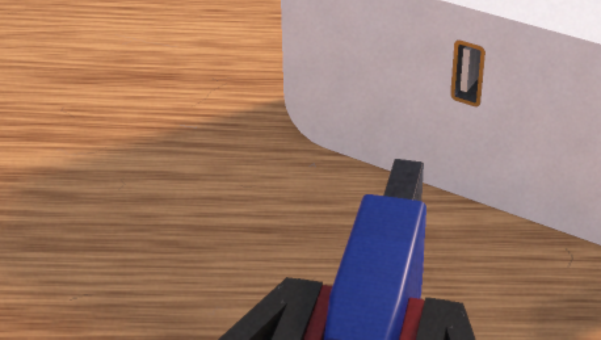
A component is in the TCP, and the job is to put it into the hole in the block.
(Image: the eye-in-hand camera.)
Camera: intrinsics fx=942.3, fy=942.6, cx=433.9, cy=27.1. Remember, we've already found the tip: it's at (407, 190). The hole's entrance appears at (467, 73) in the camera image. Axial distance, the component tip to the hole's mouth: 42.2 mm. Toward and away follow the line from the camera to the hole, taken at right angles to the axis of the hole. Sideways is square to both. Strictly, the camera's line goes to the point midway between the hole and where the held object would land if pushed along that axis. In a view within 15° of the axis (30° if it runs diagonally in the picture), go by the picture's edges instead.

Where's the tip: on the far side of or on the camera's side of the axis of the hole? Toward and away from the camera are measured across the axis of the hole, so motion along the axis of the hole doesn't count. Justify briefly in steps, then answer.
Tip at (407, 190), hole at (467, 73)
Gap along the axis ≈ 42.2 mm
Pushed straight in, it lands at (509, 64)
Its miss has a component of 34.6 px towards the camera
Scale that way ≈ 4.17 px/mm
Offset = 34.6 / 4.17 = 8.3 mm
So: camera's side
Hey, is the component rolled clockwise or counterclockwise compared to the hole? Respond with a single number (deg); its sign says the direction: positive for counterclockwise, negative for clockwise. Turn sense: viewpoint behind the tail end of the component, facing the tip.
1
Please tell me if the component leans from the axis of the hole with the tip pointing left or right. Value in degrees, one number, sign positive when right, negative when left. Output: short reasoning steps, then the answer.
Tip at (407, 190)
20 mm back along its center line: (382, 283)
If it were straight, that would be at (341, 274)
The difference has a component of 37.9 px right
At about 7.44 px/mm, that's 37.9 / 7.44 = 5.1 mm
Its tail end leans asin(5.1 / 20) = 15° that way, so its tip points left
So: -15
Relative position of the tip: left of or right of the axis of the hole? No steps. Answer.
right
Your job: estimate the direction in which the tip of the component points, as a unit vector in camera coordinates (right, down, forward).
[0.15, -0.48, 0.87]
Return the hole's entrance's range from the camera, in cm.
18.3 cm
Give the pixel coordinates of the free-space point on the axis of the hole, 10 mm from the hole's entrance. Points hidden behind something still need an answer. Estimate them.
(445, 99)
